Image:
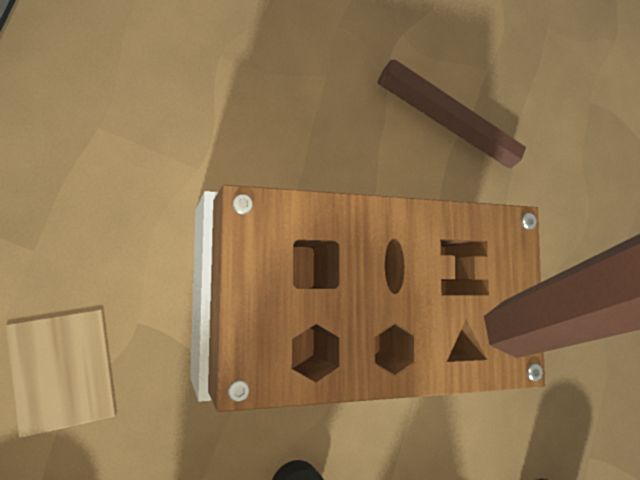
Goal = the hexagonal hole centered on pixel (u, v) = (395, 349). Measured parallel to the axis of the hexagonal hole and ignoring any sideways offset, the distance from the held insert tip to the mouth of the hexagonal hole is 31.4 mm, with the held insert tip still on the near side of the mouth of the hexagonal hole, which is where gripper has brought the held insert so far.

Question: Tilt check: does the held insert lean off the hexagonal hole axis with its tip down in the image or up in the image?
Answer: Down
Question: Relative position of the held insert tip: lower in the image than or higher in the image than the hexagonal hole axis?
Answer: Higher
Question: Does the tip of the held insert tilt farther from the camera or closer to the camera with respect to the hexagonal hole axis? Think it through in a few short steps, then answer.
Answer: Tip at (509, 329)
30 mm back along its center line: (579, 303)
If it were straight, that would be at (613, 341)
The difference has a component of 30.5 px closer to the camera
At about 3.93 px/mm, that's 30.5 / 3.93 = 7.8 mm
Its back end leans asin(7.8 / 30) = 15° that way, so its tip points farther from the camera
So: Farther
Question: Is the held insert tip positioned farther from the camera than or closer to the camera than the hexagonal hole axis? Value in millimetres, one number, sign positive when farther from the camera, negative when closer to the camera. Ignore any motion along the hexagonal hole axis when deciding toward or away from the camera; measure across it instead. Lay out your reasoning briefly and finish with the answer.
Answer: Tip at (509, 329), hexagonal hole at (395, 349)
Gap along the axis ≈ 31.4 mm
Pushed straight in, it lands at (441, 320)
Its miss has a component of 40.8 px farther from the camera
Scale that way ≈ 2.83 px/mm
Offset = 40.8 / 2.83 = 14.4 mm
So: 14.4
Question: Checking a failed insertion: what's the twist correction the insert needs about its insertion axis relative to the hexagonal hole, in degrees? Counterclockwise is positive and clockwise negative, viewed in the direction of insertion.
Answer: -2°
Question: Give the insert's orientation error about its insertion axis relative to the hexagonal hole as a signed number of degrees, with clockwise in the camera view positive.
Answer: -2°
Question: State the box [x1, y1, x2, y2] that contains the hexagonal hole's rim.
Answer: [375, 325, 414, 373]
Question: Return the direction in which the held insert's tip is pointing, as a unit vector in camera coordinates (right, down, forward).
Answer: [-0.10, 0.34, 0.93]
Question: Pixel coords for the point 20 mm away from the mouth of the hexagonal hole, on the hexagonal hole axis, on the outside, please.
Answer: (430, 359)
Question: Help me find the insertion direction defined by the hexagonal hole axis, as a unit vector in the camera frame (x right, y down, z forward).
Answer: [-0.32, 0.09, 0.94]
